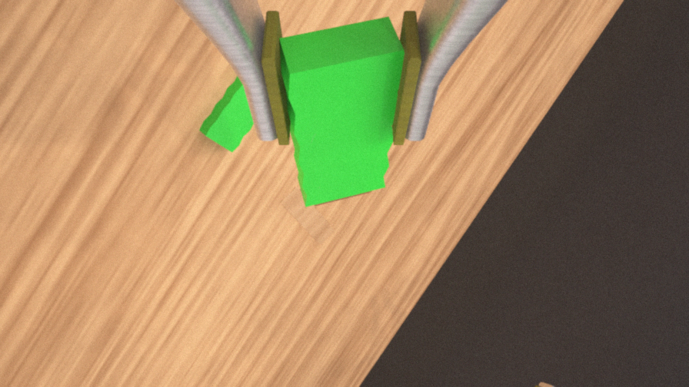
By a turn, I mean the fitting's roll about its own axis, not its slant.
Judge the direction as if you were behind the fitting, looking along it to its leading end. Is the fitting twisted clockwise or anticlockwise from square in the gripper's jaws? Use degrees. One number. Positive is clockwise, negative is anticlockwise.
-16
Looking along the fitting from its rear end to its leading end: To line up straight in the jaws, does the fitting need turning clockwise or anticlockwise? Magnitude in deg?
16° clockwise
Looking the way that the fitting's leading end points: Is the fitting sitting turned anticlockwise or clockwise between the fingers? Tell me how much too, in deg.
16° anticlockwise
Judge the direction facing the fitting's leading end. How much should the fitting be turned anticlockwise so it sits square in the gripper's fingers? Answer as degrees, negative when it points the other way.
16
